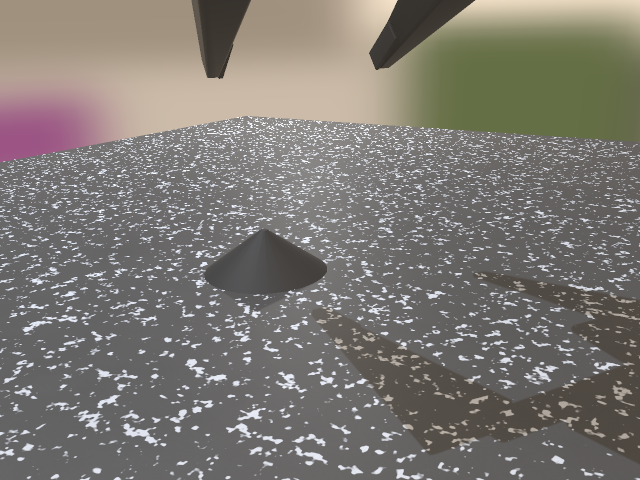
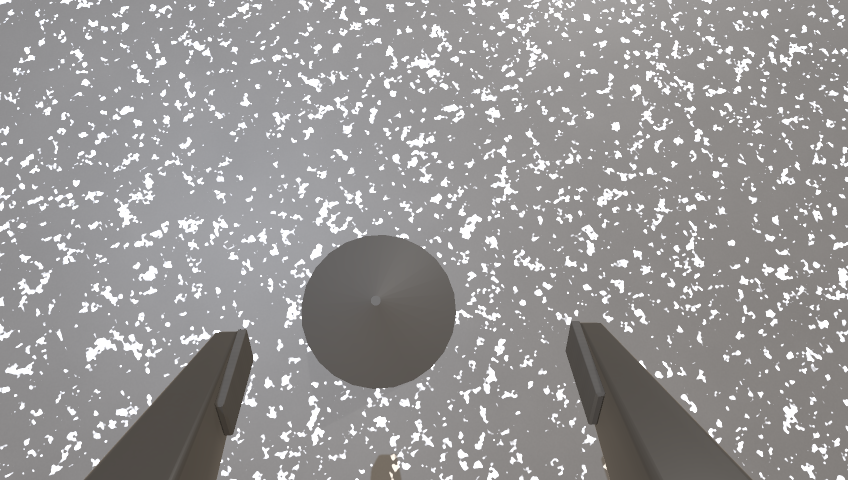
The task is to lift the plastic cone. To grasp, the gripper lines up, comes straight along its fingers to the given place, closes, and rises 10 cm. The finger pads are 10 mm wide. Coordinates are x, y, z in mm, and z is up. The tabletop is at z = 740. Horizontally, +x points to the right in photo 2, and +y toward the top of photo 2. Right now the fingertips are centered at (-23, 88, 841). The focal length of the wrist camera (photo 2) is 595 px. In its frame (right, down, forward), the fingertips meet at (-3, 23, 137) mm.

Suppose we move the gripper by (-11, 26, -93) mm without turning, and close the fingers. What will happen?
It slips out of the fingers as they lift.

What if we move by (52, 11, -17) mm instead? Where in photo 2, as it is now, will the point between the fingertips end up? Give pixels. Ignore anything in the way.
(606, 302)

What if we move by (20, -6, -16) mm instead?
(488, 368)

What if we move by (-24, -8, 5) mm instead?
(300, 374)

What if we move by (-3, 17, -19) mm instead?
(398, 280)

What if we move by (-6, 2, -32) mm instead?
(389, 344)

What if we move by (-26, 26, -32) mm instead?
(323, 259)

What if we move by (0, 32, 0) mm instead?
(411, 207)
